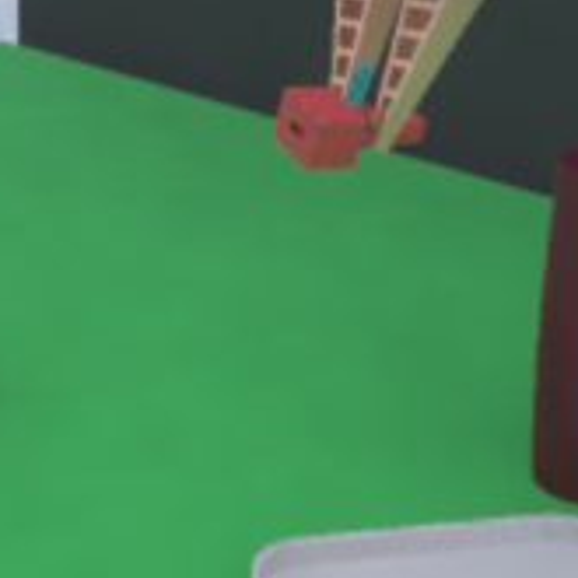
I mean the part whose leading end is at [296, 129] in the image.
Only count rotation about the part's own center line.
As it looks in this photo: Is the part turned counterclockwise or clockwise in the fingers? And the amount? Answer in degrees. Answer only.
20° clockwise
